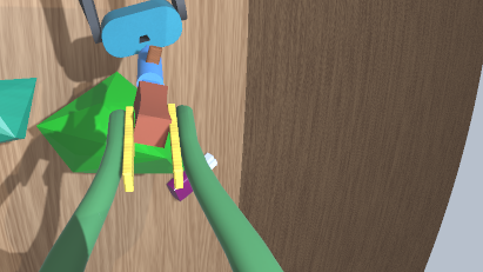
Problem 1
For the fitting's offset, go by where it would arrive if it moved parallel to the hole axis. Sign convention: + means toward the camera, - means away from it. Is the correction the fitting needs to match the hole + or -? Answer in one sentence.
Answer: The correction is +.
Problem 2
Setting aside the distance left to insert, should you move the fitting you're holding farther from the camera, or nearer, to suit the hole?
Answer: Nearer
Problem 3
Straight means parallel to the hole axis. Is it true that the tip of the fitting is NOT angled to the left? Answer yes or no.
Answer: yes
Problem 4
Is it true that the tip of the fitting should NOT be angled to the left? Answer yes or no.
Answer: no
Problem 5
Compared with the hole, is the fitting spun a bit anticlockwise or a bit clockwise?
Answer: clockwise
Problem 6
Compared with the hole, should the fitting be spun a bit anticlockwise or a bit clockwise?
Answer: anticlockwise
